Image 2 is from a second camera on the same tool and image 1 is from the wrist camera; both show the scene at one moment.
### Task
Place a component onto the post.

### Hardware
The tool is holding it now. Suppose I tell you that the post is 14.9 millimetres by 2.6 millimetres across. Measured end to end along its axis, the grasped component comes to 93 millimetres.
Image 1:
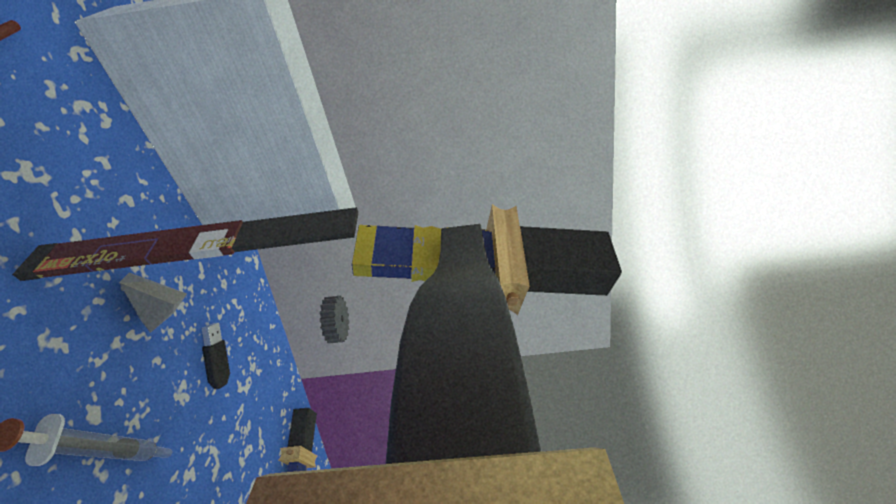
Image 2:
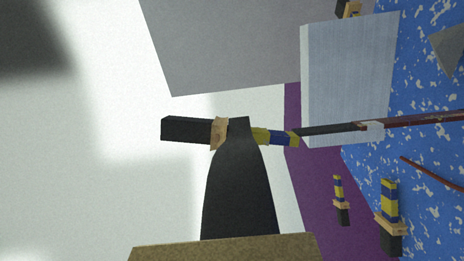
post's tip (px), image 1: [355, 221]
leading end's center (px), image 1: [355, 249]
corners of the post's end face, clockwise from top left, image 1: [356, 207], [358, 212], [354, 237], [352, 232]
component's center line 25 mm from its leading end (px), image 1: [425, 253]
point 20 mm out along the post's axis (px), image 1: [407, 215]
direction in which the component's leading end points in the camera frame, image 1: [-1.00, -0.05, -0.07]
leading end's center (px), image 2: [295, 139]
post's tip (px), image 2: [293, 132]
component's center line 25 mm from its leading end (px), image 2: [260, 135]
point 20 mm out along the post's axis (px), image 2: [267, 135]
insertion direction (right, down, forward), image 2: [0.99, -0.11, -0.07]
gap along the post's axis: 0.002 m
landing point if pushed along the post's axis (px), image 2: [298, 138]
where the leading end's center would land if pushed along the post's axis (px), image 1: [351, 250]

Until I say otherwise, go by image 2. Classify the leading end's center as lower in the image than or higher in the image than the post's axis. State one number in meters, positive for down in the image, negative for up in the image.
0.005

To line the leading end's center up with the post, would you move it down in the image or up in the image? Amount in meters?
0.005 m up

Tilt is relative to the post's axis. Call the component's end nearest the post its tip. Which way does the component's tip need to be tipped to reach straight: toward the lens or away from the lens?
Toward the lens, by 6°.

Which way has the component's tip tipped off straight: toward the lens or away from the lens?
Away from the lens, by 6°.

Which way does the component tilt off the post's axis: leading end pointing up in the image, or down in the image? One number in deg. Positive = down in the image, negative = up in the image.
11

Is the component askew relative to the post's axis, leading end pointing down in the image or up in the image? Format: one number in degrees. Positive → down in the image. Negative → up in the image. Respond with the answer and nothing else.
11

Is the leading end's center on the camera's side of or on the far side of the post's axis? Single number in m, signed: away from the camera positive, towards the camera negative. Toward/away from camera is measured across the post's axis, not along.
-0.014

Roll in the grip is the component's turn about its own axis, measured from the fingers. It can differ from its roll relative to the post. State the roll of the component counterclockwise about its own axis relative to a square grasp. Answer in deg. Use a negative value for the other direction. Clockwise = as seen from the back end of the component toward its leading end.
19

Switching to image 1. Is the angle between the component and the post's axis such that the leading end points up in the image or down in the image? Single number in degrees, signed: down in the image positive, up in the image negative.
-10

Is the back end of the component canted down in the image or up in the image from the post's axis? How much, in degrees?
10 deg down
